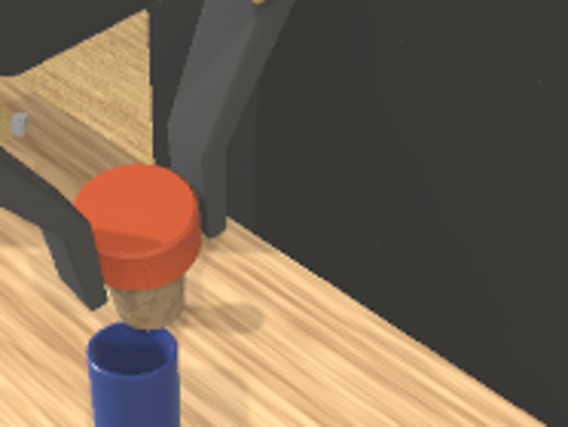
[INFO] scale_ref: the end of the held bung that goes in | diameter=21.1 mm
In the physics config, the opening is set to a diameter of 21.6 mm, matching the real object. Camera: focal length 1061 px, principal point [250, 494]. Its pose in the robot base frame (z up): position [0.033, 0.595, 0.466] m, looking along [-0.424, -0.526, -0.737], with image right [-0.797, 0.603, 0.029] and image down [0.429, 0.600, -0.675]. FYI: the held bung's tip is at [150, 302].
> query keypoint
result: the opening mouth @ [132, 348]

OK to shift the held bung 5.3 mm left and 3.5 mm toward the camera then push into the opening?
Not yet. Tilt the held bung's back end 5 degrees right and 13 degrees away from the camera, pivoting on its bottom. Then make that move, and guide it straight in.
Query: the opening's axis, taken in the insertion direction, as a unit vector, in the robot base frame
[0.00, 0.00, -1.00]
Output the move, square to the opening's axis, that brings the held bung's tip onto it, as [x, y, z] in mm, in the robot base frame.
[6.3, 0.3, 0.0]
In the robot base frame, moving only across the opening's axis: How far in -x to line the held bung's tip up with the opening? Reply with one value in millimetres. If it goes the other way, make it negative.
-6.3
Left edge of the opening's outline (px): [91, 349]
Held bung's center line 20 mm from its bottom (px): [141, 249]
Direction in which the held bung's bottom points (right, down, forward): [0.03, 0.49, 0.87]
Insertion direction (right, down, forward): [-0.03, 0.68, 0.74]
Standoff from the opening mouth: 11.8 mm
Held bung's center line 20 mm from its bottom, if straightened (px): [146, 236]
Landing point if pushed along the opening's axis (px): [152, 338]
